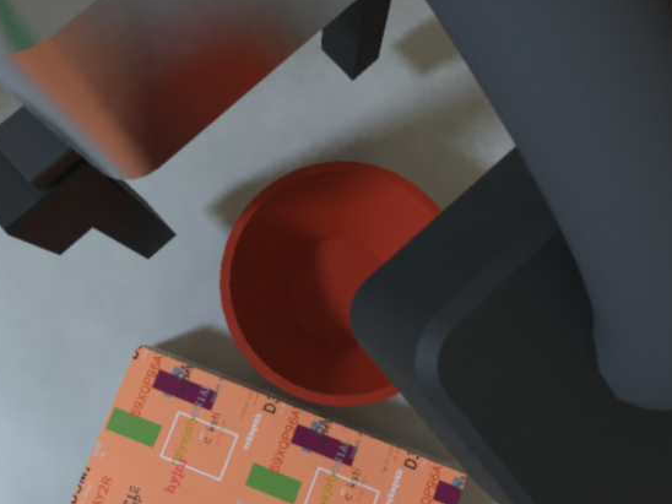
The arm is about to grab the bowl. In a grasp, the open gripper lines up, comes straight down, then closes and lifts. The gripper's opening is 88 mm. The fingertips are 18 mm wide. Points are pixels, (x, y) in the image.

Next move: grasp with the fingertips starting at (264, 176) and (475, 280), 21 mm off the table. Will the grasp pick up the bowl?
Yes
